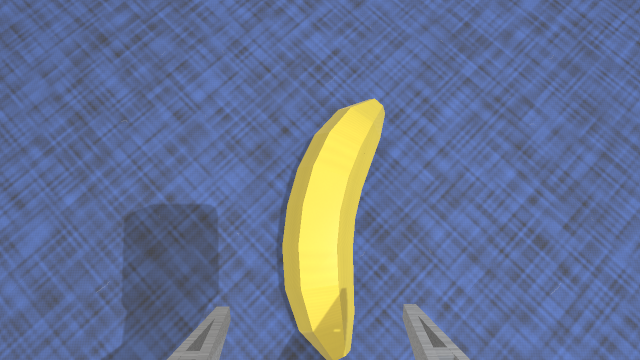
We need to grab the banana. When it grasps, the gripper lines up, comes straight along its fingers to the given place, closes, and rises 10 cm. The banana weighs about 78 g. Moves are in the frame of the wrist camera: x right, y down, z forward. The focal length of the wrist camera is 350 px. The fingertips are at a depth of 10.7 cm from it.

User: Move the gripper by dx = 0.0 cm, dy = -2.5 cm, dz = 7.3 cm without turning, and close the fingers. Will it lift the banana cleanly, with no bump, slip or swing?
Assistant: Yes

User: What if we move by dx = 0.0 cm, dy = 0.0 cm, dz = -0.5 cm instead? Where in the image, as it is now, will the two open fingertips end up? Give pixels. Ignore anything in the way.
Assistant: (225, 319) and (406, 317)

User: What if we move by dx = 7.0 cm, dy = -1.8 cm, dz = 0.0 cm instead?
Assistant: (458, 254) and (630, 252)
